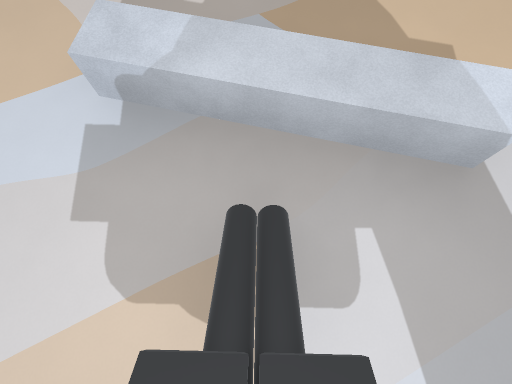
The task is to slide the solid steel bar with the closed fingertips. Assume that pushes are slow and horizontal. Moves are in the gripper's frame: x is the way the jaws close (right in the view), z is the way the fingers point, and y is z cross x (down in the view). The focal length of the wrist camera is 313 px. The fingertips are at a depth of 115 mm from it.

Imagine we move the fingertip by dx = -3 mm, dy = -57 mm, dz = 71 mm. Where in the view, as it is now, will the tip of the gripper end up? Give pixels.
[255, 33]

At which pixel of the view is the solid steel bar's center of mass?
[286, 84]

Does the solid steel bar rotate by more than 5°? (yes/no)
yes

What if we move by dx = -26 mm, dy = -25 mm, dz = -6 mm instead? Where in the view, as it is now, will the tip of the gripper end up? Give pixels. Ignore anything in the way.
[173, 167]
